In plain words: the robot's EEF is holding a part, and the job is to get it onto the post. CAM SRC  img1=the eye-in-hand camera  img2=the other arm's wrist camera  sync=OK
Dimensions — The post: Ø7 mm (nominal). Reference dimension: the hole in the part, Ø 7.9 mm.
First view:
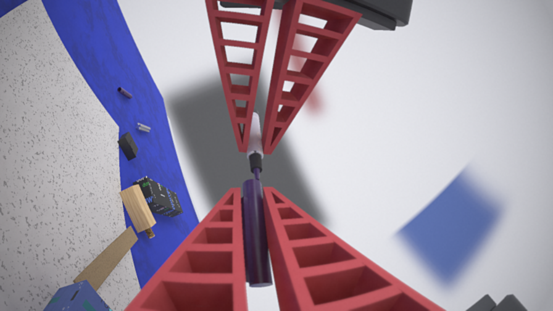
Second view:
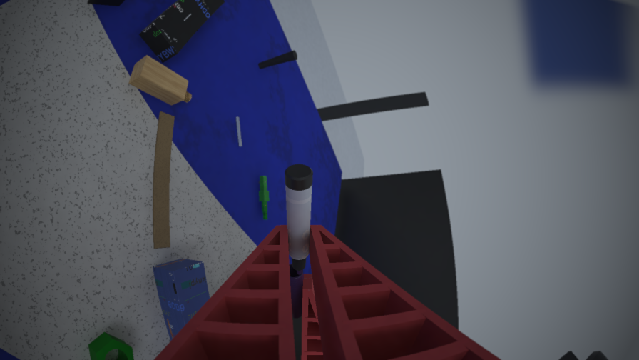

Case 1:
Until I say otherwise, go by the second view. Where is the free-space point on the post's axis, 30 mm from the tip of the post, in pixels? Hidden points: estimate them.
(299, 300)

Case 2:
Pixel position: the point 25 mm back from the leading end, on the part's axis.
(294, 293)

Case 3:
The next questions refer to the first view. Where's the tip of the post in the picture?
(257, 179)

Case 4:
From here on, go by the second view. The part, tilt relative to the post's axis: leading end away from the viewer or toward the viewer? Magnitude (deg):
1.4 degrees toward

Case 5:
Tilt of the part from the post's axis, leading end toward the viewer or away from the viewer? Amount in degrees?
1.4 degrees toward

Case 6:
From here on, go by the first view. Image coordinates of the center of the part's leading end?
(251, 184)

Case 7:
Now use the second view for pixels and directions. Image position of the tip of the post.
(299, 272)

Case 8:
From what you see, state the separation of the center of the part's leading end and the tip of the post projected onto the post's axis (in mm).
1

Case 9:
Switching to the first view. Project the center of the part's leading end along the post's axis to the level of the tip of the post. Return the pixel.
(251, 182)

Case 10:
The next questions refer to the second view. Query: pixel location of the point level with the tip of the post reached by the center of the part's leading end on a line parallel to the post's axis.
(293, 269)

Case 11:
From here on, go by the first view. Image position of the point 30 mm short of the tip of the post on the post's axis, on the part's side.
(262, 232)

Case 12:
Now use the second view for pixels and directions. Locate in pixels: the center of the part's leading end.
(293, 270)

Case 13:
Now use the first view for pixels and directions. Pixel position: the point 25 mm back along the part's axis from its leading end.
(255, 228)

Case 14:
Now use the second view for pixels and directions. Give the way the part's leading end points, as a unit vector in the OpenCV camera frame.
[0.05, -0.80, -0.59]

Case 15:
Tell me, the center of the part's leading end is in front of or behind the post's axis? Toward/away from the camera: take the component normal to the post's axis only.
behind

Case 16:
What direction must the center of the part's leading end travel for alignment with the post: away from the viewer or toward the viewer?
toward

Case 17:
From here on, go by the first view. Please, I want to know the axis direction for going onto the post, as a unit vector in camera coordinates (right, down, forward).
[-0.13, -0.70, 0.70]

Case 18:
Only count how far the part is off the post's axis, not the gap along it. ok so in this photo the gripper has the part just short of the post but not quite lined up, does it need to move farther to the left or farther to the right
farther to the right
